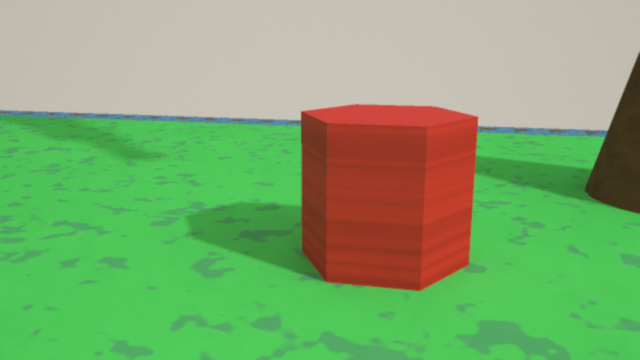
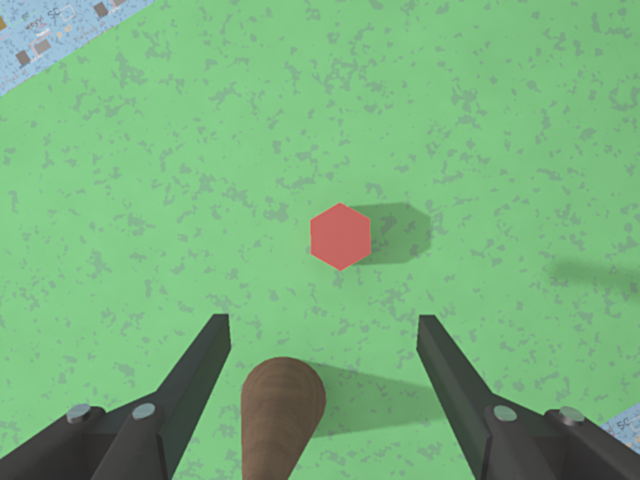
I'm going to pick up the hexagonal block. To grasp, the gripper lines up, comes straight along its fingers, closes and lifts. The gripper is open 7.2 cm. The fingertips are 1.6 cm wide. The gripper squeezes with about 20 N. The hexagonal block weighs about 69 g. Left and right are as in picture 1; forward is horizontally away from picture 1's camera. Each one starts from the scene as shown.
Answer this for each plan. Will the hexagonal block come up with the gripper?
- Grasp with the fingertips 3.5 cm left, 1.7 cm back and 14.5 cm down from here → Yes.
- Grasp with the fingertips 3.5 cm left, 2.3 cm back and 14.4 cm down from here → Yes.
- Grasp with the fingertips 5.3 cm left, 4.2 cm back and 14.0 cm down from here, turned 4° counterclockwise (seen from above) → No.
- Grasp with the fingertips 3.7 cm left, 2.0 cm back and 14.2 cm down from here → Yes.
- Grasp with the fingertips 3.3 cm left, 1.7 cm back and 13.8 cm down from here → Yes.
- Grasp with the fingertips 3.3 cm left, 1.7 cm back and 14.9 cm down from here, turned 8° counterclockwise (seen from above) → Yes.
